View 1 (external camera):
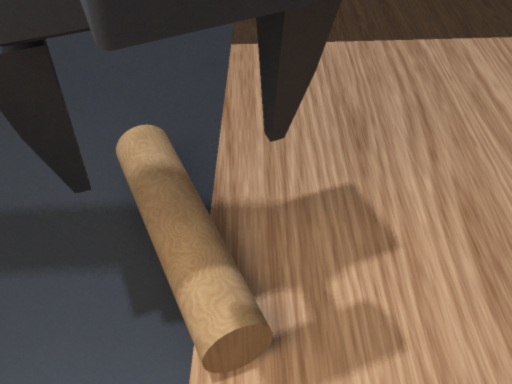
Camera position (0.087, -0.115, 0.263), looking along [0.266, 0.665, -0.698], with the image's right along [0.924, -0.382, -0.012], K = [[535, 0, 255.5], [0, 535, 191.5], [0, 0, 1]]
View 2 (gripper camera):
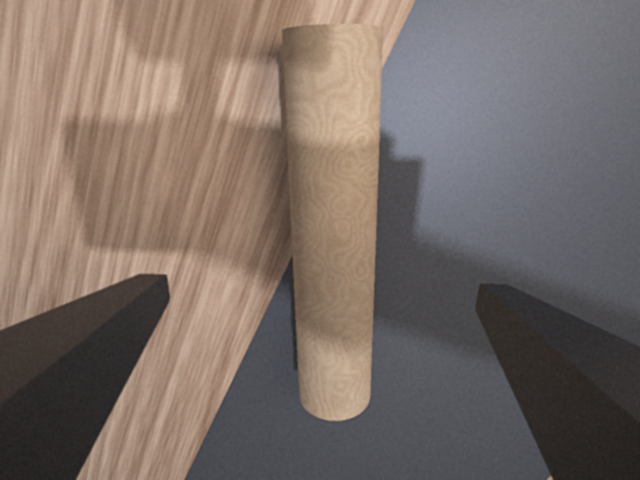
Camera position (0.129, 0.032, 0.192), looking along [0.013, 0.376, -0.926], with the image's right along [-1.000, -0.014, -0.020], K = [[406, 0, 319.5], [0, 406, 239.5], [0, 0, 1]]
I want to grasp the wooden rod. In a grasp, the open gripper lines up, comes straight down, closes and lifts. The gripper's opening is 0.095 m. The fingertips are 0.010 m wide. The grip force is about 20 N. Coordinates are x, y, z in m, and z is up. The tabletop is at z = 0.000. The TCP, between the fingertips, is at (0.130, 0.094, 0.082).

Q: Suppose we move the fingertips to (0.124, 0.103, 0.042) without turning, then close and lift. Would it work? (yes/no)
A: no

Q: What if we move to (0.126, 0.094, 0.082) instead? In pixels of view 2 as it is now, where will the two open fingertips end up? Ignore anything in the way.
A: (180, 286) and (489, 295)

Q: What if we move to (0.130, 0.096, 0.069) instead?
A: (183, 274) and (463, 283)

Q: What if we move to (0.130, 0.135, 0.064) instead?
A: (199, 358) and (444, 365)

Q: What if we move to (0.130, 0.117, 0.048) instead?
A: (206, 294) and (439, 301)

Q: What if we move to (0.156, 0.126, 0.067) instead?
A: (124, 341) and (378, 349)

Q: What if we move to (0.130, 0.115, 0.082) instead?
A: (176, 341) and (467, 350)

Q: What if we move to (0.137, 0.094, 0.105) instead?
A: (108, 329) and (479, 340)
